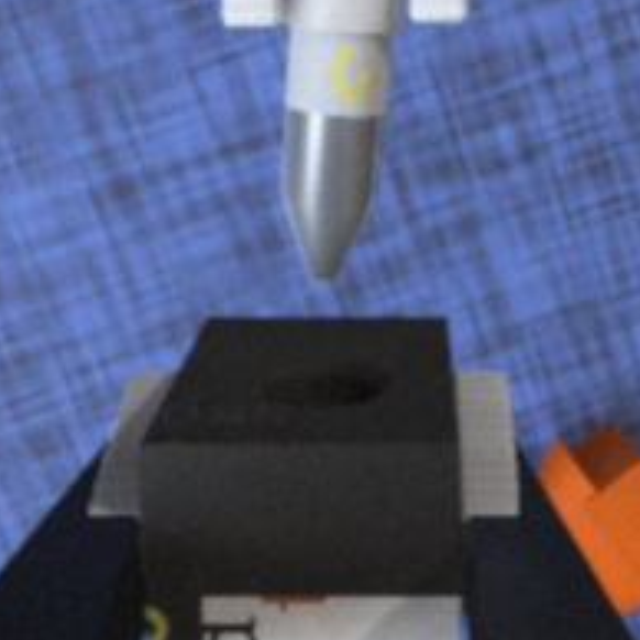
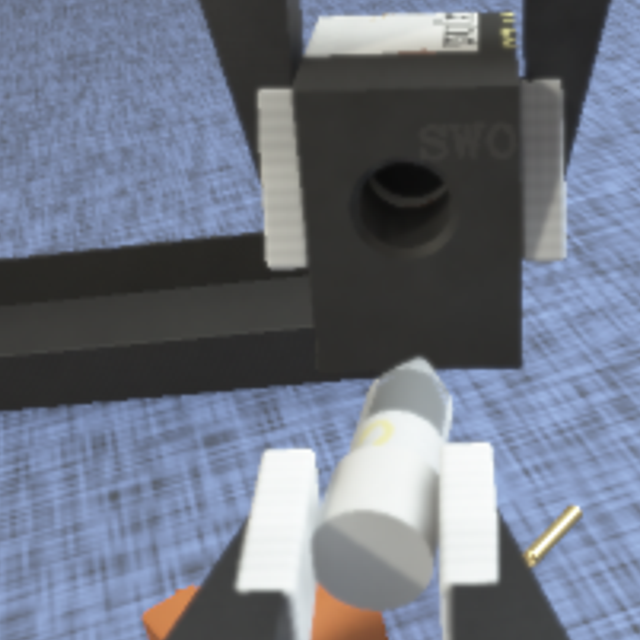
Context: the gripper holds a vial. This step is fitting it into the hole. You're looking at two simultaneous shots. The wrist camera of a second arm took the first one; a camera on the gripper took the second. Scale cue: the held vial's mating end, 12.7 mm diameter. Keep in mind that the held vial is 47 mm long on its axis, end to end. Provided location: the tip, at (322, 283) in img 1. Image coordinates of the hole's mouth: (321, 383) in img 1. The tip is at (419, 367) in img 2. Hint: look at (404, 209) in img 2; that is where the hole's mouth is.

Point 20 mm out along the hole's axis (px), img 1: (318, 211)
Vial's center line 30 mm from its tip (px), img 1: (339, 53)
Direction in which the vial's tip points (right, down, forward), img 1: [-0.09, 0.97, 0.23]
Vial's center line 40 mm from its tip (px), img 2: (379, 524)
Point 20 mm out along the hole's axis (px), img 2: (397, 268)
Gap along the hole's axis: 6 mm
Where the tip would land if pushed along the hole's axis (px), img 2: (420, 349)
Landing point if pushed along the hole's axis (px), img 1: (323, 324)
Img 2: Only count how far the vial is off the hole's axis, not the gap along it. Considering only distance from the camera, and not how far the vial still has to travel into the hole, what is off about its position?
It is too far from the camera
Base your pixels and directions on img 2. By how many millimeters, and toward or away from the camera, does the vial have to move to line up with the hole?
24 mm toward the camera.
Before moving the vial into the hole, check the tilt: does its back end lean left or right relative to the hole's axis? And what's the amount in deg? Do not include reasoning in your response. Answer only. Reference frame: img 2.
Left, 5 degrees
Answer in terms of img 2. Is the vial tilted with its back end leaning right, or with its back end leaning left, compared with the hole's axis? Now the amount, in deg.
Left, 5 degrees
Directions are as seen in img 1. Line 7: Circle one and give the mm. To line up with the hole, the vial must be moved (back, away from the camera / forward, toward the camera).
Forward, toward the camera, 24 mm
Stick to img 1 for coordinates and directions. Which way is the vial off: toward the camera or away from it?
Away from the camera, 24 mm.
